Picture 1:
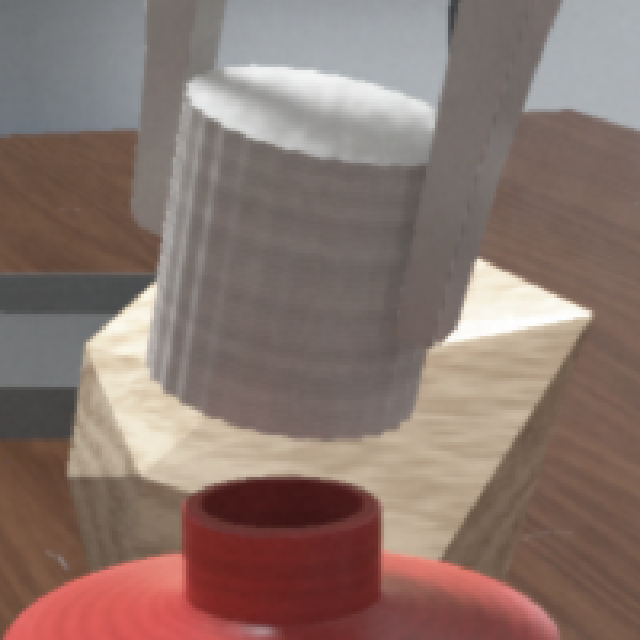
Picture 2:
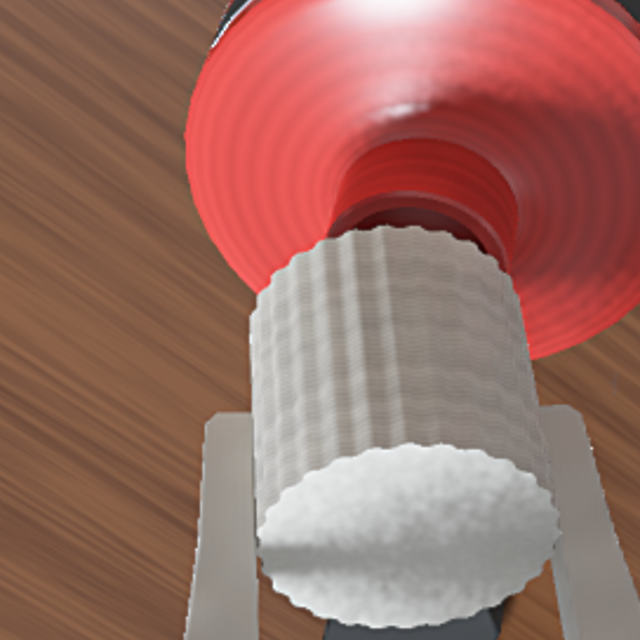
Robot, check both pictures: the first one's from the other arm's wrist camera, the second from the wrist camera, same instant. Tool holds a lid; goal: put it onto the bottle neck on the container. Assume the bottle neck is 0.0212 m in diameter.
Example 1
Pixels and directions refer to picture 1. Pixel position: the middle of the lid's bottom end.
x=280, y=380

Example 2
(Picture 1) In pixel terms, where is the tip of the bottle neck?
x=282, y=503

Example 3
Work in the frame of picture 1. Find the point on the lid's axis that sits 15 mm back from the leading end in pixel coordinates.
x=305, y=244

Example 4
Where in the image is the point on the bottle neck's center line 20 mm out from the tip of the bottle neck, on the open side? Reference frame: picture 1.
x=280, y=315

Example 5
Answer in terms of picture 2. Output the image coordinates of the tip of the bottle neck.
x=414, y=268

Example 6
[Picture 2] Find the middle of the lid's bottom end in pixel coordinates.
x=384, y=328

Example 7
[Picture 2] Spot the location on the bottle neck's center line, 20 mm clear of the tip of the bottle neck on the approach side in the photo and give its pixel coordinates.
x=386, y=395

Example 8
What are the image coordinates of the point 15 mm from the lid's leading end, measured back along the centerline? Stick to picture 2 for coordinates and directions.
x=396, y=435

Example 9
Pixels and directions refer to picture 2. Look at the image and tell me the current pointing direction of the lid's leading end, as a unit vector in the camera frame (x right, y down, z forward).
[-0.03, -0.77, 0.64]

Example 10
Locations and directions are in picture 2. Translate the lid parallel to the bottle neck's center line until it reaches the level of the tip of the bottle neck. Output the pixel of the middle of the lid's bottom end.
x=402, y=251

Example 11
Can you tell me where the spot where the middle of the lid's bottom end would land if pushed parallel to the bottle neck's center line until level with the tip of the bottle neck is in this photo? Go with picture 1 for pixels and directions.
x=282, y=495

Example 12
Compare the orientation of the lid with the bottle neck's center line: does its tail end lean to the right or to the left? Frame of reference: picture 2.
Right

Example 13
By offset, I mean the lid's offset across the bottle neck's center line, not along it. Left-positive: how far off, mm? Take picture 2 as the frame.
1.7 mm

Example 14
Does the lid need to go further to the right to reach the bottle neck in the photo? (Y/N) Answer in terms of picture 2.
Y

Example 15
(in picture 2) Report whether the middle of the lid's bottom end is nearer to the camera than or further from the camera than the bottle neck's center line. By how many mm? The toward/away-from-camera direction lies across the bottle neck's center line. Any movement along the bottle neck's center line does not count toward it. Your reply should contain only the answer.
2.1 mm nearer
